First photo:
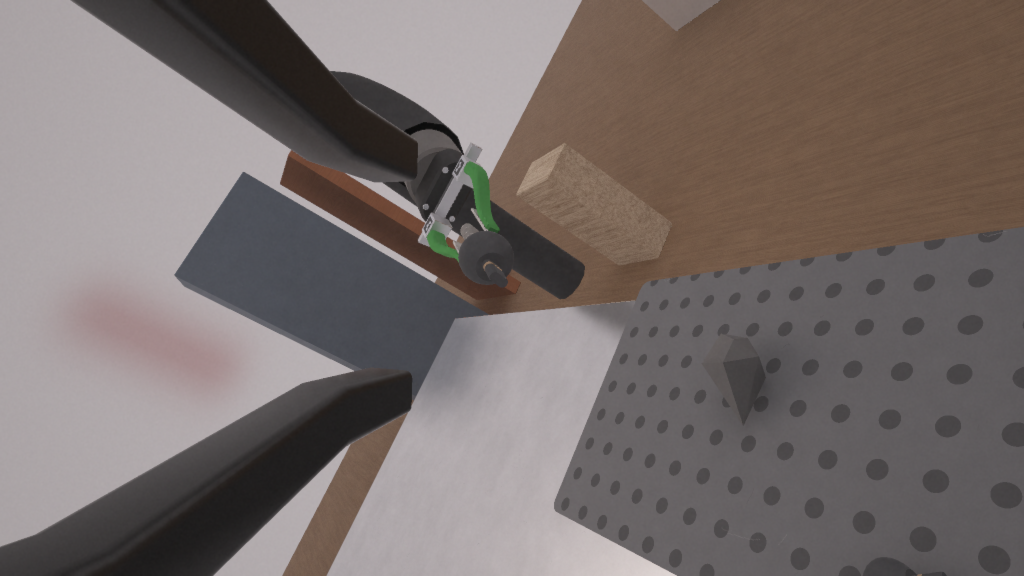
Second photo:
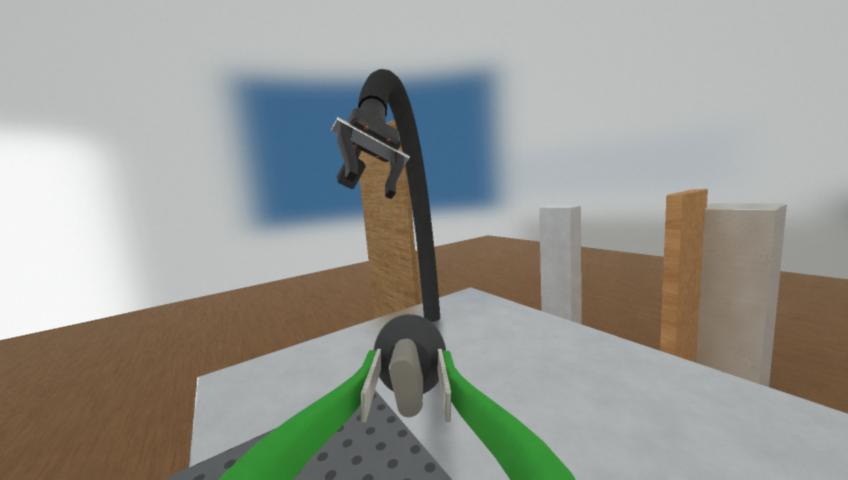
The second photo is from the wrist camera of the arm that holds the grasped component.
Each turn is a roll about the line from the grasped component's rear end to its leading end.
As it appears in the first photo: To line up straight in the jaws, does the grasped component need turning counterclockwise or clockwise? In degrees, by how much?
14 degrees counterclockwise
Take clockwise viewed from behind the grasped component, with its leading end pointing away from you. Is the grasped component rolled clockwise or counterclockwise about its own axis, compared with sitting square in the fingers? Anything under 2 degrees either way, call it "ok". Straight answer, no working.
Counterclockwise
